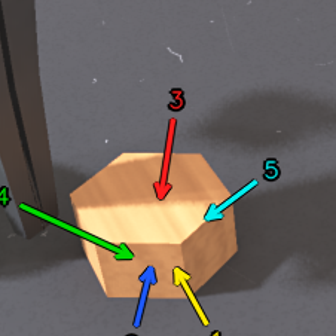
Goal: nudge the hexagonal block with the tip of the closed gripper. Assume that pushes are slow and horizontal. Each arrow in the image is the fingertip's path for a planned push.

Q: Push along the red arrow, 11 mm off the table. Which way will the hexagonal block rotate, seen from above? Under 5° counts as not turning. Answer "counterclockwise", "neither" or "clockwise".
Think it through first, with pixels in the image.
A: The push goes from (172, 120) to (160, 196).
In the image, it goes mostly down.
The center of mass is at (155, 223).
The push's line passes through the center of mass.
Pushing down, through the center of mass, slides it with almost no turn.
Answer: neither
